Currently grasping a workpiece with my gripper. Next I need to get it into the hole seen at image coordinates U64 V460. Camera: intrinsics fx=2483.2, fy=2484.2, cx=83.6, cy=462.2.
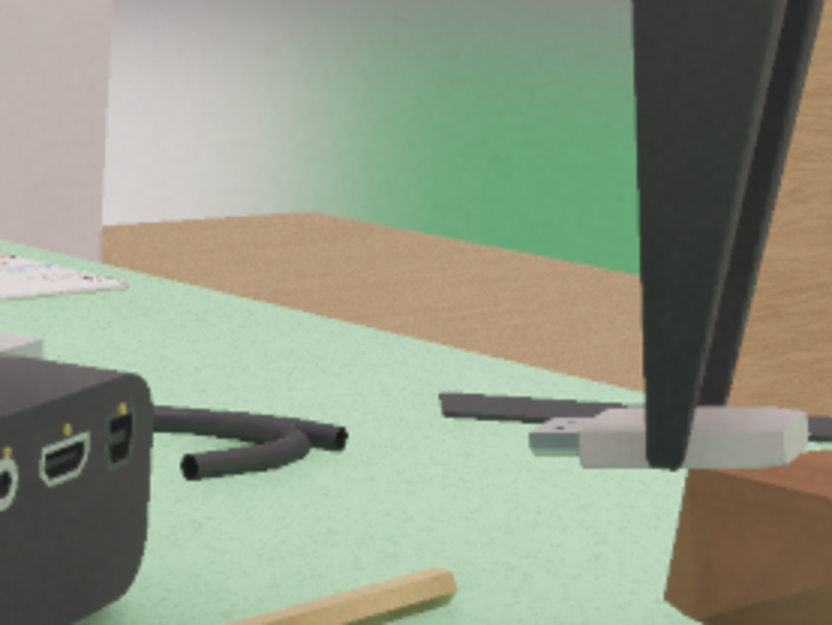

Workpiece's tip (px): [541, 438]
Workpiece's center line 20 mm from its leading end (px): [660, 437]
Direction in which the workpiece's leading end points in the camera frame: [-0.88, 0.00, 0.48]
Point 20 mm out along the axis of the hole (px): [172, 478]
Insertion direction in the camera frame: [-0.88, -0.15, 0.44]
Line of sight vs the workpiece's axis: 72°
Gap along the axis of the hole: 69.8 mm
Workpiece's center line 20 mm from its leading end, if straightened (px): [660, 456]
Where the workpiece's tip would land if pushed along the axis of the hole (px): [164, 380]
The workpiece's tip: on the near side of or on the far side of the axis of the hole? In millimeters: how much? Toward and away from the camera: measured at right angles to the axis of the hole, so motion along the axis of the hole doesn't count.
34.2 mm to the far side
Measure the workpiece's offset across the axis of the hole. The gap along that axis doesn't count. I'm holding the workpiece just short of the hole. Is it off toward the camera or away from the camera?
It's off away from the camera.
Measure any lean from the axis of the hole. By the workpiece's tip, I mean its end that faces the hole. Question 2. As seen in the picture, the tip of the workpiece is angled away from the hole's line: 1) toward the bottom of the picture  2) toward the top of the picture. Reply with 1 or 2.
1
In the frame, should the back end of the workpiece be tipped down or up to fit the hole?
down
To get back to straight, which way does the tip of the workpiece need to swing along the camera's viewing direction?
Toward the camera
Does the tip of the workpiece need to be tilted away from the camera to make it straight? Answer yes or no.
no
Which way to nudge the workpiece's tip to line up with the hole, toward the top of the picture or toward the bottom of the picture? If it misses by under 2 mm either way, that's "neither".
Down
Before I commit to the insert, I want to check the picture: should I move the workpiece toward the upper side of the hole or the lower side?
Move it toward the lower side in the picture.
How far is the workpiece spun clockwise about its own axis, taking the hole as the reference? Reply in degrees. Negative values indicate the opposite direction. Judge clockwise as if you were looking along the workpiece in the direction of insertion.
0
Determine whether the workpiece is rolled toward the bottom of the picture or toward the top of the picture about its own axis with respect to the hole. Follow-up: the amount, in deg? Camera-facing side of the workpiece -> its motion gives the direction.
0°
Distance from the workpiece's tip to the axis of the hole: 37.9 mm
